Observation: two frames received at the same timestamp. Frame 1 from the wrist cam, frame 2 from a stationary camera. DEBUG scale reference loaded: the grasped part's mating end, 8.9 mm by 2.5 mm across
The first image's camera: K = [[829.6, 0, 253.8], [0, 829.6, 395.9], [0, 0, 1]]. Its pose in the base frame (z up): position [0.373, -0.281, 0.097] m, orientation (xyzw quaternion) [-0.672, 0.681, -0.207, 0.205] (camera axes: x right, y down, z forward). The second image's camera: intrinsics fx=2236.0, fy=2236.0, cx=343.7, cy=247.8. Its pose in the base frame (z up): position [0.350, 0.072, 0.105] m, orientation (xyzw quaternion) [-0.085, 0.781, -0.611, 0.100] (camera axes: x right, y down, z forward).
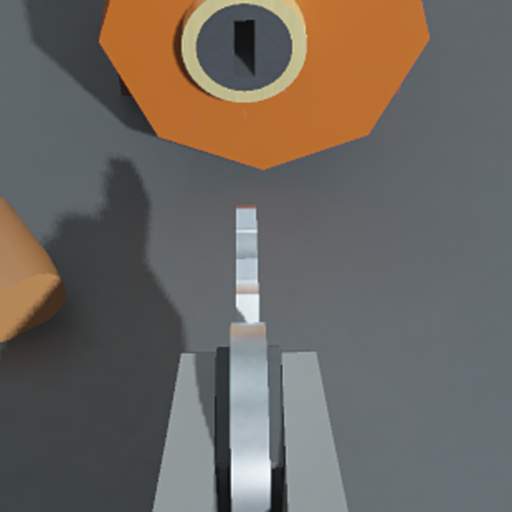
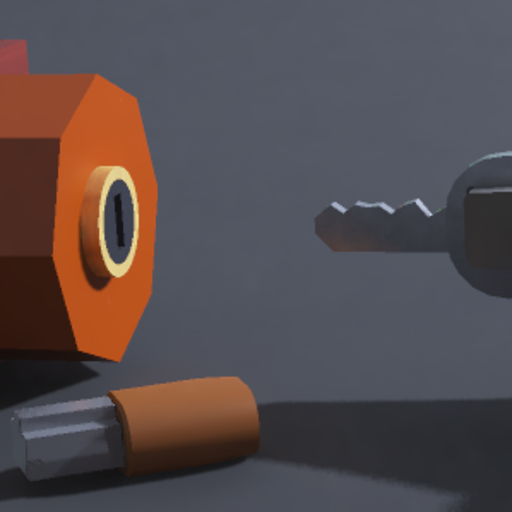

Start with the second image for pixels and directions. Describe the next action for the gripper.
It's lined up and straight, so push it straight in.
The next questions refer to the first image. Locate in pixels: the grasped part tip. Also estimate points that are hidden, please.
(246, 213)
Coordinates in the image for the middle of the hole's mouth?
(244, 49)
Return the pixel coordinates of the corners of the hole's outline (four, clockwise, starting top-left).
(232, 20), (254, 19), (254, 76), (234, 76)
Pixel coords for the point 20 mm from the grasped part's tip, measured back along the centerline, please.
(247, 335)
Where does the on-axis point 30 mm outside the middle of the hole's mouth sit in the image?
(245, 183)
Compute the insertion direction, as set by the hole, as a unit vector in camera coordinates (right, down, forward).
[-0.01, -0.83, 0.56]
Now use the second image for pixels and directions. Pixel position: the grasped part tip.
(316, 224)
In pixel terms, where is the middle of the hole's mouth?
(119, 221)
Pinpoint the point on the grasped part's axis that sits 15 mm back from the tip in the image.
(403, 224)
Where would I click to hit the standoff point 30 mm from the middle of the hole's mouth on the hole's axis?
(285, 223)
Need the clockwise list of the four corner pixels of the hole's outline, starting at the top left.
(113, 196), (120, 192), (124, 246), (117, 251)
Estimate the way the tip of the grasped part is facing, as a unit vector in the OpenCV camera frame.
[-0.97, -0.01, 0.26]
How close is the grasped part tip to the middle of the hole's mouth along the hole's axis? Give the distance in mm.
35.5 mm
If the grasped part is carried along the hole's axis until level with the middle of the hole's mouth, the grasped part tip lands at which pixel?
(119, 222)
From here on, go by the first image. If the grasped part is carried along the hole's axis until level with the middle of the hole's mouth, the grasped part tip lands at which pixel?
(244, 50)
